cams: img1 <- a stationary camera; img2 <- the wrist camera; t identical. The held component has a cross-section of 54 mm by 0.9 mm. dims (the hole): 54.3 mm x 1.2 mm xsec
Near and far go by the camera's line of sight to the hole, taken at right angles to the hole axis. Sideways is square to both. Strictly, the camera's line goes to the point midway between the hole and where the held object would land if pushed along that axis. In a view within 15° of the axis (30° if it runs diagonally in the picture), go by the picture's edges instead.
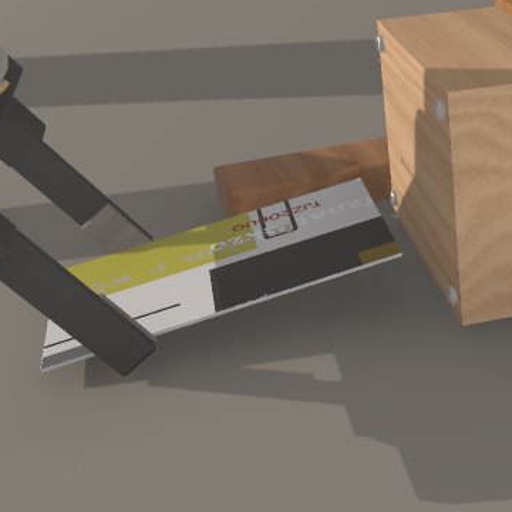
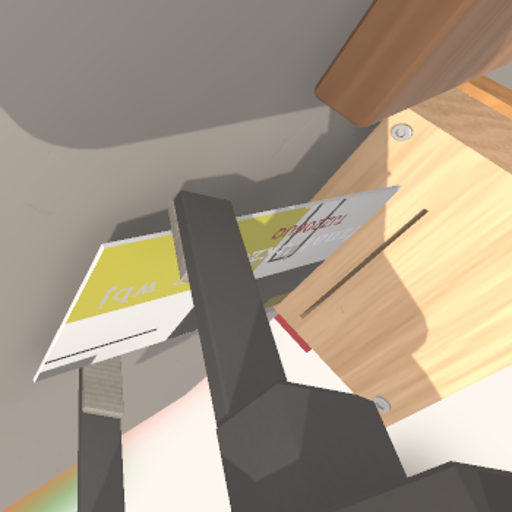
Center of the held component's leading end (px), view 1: (380, 213)
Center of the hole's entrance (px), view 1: (423, 192)
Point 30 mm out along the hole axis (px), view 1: (307, 210)
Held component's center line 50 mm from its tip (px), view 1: (192, 272)
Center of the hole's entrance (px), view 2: (355, 270)
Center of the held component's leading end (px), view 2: (331, 252)
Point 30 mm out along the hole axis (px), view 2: (299, 307)
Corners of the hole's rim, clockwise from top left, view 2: (301, 314), (420, 210), (425, 214), (304, 317)
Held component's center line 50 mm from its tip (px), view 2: (195, 289)
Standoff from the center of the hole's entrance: 10.7 mm
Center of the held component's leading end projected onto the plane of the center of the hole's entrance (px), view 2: (350, 241)
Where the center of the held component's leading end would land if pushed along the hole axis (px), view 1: (419, 207)

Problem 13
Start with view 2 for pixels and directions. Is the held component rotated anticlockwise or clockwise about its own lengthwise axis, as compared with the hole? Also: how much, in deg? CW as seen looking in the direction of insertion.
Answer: 0 degrees

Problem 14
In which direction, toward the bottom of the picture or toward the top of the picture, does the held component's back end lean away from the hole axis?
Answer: Up

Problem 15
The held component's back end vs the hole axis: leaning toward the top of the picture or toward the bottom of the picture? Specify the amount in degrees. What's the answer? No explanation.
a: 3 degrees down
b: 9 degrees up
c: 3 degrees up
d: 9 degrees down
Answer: b

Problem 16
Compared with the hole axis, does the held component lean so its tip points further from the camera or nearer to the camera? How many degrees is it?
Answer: Nearer, 2 degrees

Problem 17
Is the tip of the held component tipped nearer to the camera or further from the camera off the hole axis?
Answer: Nearer
